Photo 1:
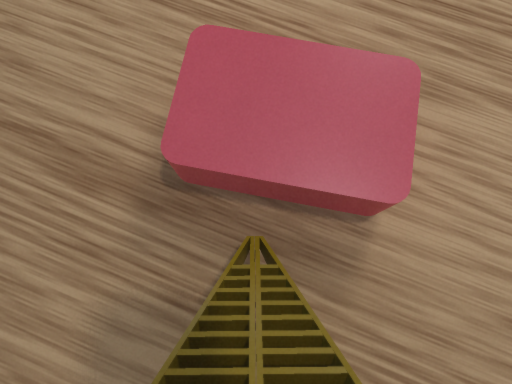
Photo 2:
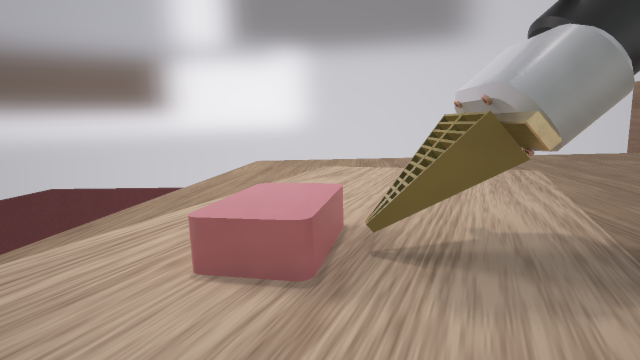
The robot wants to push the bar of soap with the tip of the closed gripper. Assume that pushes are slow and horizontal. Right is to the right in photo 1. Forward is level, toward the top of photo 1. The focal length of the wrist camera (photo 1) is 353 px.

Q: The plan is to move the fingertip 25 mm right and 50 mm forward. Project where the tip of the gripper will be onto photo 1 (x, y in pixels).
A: [317, 116]

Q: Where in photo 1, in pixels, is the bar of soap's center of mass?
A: [290, 123]

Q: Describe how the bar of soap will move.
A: It slides, and turns counterclockwise by about 25° (seen from above).
